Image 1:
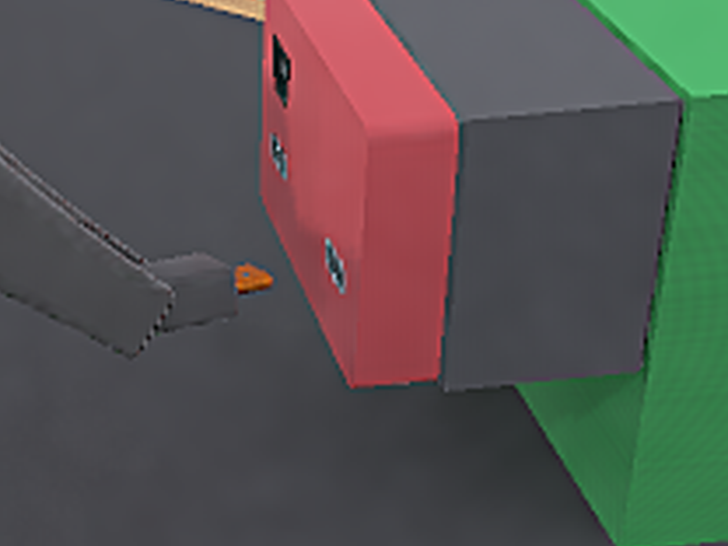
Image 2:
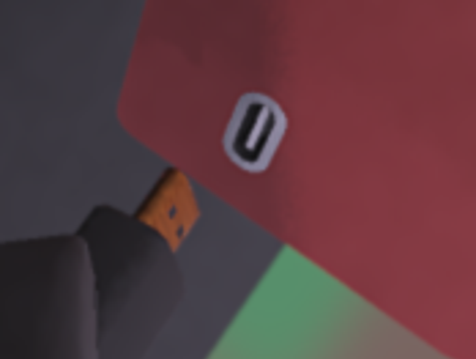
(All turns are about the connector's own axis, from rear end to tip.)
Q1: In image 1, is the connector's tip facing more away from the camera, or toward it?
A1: away
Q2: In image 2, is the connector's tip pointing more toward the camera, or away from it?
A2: away
